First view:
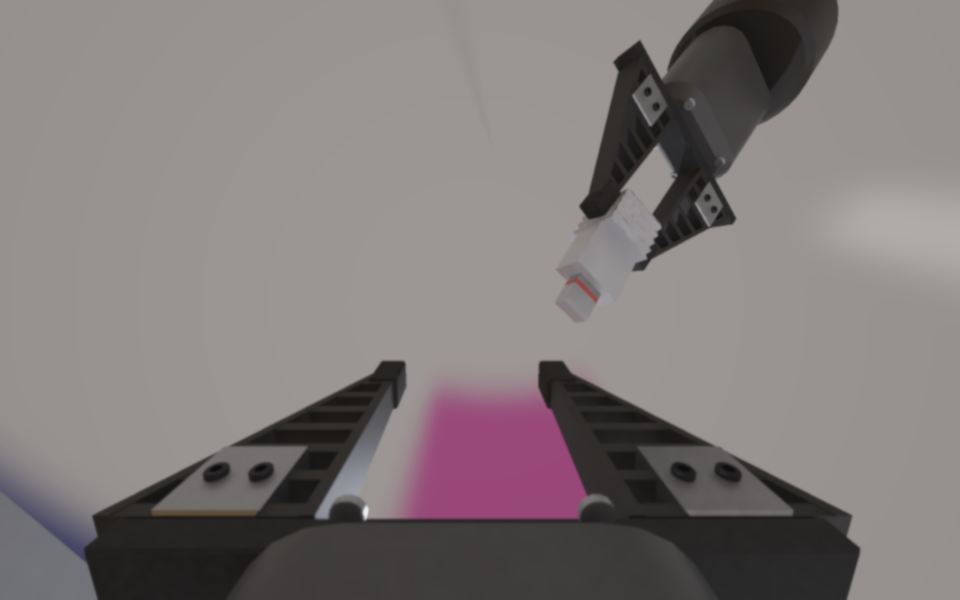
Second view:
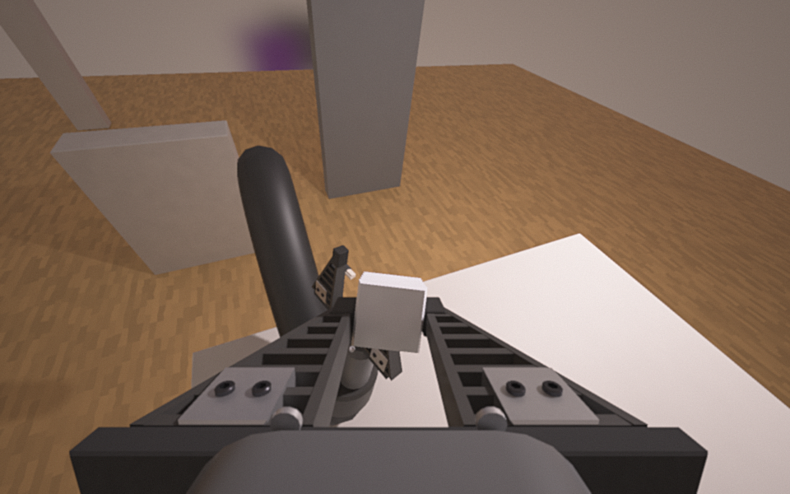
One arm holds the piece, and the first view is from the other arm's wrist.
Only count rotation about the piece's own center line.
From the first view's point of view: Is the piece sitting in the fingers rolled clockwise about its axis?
No
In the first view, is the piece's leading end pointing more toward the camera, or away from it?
Toward
